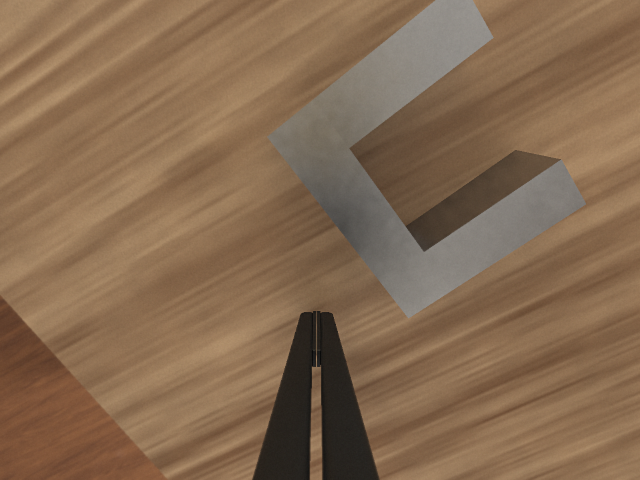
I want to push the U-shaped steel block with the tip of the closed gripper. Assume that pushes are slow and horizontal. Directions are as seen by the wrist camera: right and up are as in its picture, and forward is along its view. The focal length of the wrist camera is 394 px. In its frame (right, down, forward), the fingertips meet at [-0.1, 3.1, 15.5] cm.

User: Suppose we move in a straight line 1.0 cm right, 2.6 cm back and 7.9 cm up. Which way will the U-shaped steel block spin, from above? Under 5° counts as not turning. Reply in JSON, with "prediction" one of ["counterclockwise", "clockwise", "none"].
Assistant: {"prediction": "clockwise"}

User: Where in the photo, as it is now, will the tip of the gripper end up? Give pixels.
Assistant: [345, 92]
